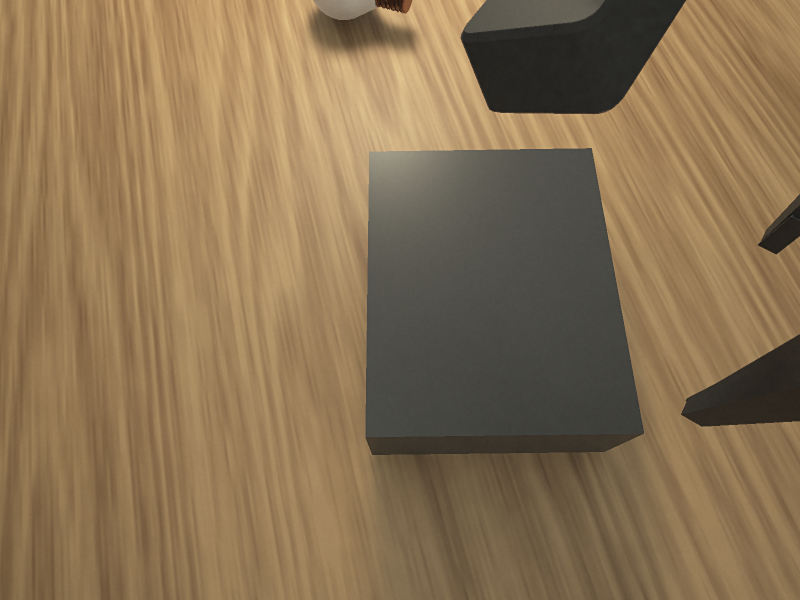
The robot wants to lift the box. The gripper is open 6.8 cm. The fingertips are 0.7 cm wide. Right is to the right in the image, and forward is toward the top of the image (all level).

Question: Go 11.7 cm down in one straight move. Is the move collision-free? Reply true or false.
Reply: true
